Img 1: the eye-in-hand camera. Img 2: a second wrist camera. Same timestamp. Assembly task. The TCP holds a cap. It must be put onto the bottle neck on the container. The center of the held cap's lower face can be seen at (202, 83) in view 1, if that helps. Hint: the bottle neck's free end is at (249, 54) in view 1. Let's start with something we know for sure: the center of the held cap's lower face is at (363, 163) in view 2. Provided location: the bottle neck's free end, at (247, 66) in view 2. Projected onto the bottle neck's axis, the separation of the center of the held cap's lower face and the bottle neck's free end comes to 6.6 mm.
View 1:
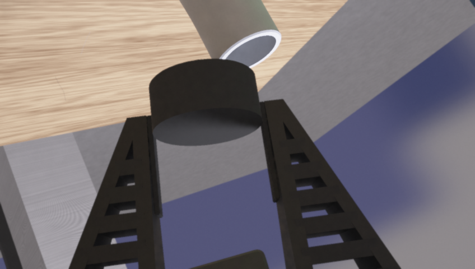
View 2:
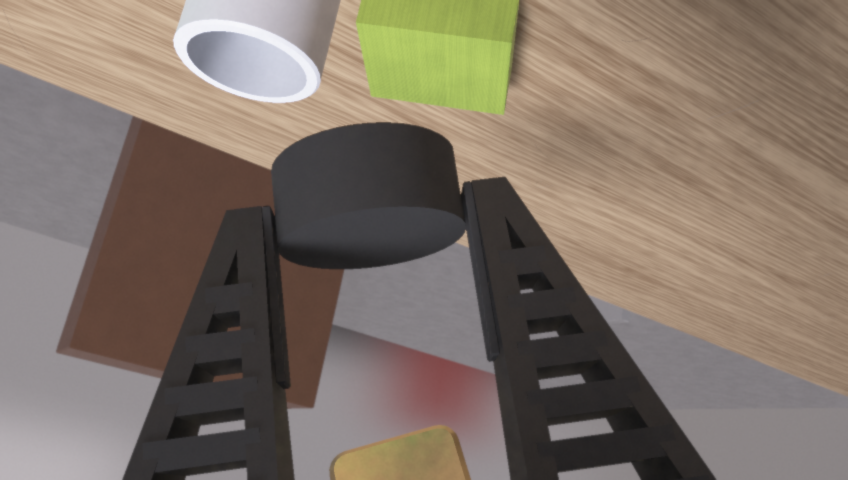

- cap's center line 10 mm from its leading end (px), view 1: (207, 122)
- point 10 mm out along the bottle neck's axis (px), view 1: (266, 84)
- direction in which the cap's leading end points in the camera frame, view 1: [-0.13, -0.95, 0.30]
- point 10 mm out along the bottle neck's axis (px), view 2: (228, 133)
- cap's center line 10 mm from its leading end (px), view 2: (371, 229)
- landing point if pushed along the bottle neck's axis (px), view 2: (372, 121)
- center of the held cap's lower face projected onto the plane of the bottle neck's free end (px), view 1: (191, 61)

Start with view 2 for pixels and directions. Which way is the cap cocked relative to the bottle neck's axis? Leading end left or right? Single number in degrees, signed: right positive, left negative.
-17.8

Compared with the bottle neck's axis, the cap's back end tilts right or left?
right

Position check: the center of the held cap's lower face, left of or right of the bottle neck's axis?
right

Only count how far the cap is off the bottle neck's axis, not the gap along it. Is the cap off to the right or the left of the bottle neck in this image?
The right

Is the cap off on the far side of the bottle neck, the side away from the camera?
Yes

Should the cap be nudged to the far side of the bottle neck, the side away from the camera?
No
